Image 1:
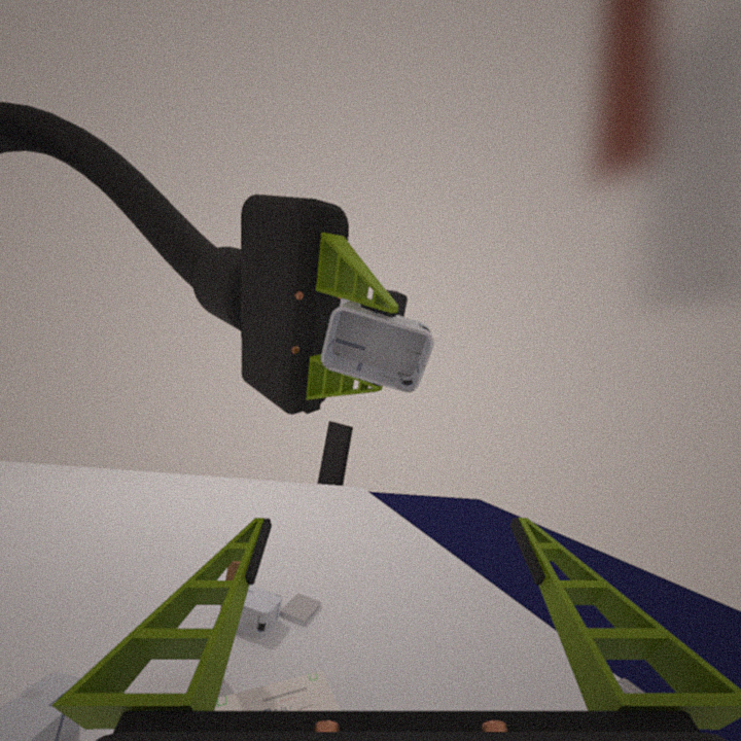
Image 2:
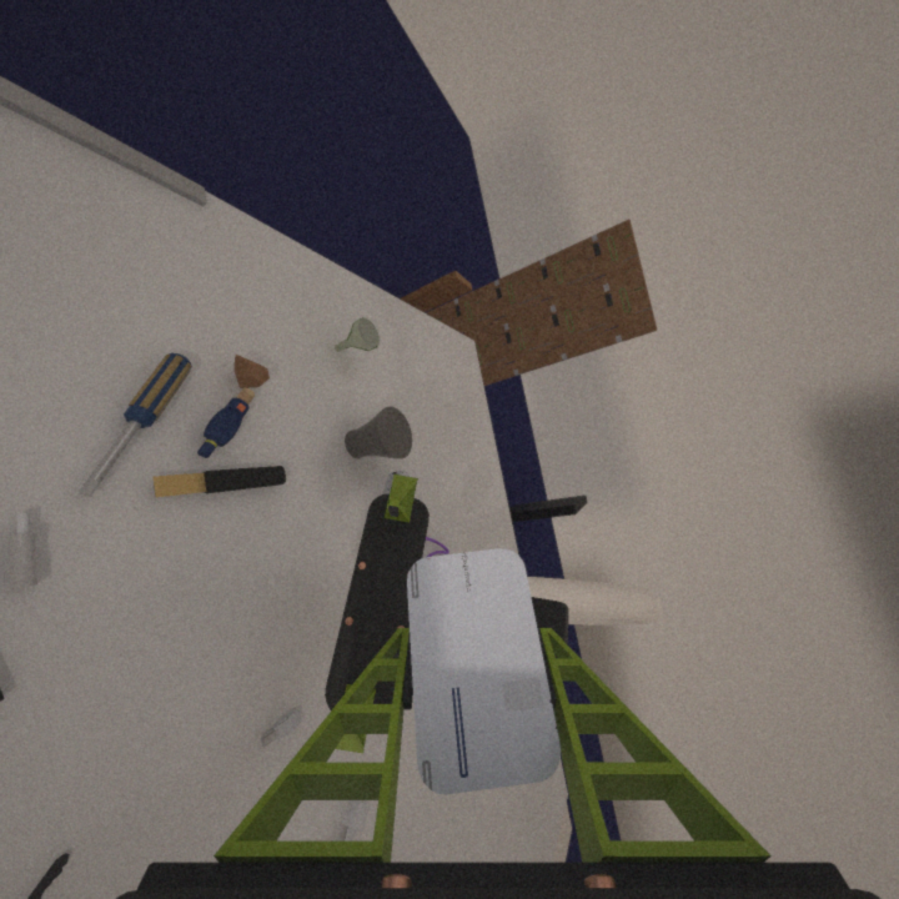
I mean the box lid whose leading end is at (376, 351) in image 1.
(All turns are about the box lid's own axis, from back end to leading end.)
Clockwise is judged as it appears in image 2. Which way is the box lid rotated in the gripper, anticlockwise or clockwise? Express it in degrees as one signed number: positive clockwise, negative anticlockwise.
-6

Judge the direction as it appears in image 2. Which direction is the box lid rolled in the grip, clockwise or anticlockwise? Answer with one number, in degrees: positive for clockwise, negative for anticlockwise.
-6

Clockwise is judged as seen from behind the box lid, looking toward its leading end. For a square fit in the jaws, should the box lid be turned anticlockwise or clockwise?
clockwise

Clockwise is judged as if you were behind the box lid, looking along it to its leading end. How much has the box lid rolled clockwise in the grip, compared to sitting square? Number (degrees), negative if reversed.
-6
